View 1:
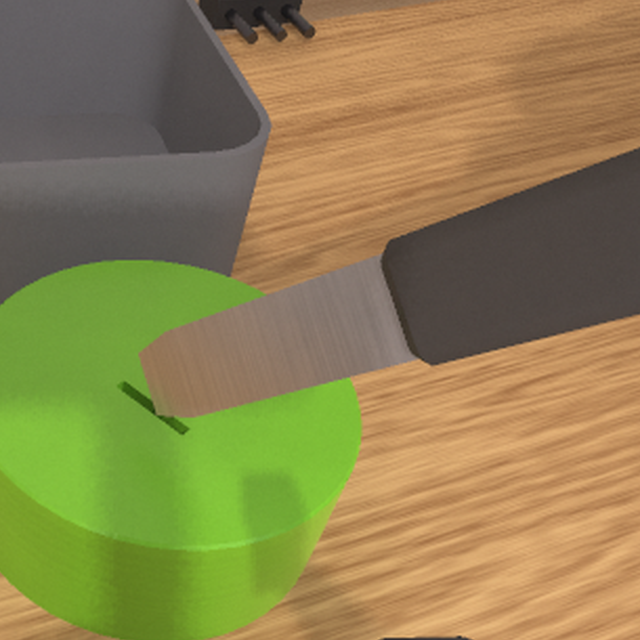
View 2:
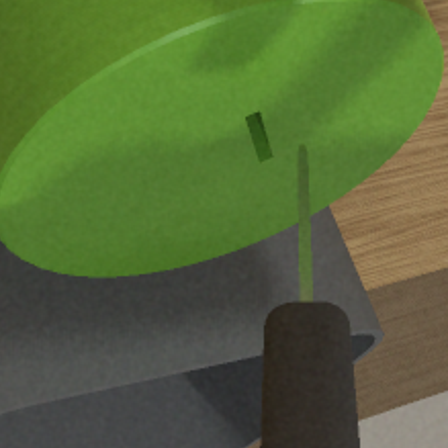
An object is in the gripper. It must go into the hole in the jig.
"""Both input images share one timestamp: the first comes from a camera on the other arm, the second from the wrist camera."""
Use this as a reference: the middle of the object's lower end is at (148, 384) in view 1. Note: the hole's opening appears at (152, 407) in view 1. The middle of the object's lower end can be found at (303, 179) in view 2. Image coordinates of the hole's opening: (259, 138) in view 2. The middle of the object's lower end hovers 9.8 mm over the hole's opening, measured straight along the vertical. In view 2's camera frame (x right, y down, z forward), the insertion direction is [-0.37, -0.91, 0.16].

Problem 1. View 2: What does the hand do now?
Tilt the object's back end 10 degrees to the right and 43 degrees away from the viewer, pivoting on its tip. Turn it 12 degrees anticlockwise, as seen from its back end. Move the object 3.9 mm to the left. Then slide it straight in.
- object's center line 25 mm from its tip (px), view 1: (260, 349)
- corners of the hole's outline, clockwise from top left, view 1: (115, 386), (123, 380), (190, 429), (182, 435)
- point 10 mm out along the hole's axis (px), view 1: (160, 372)
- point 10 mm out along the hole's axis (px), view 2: (282, 191)
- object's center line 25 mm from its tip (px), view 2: (305, 257)
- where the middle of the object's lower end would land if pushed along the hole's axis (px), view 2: (280, 127)
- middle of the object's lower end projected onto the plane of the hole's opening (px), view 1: (141, 418)
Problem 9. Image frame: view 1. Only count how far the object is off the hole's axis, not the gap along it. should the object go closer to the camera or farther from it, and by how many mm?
farther from the camera, 3.6 mm
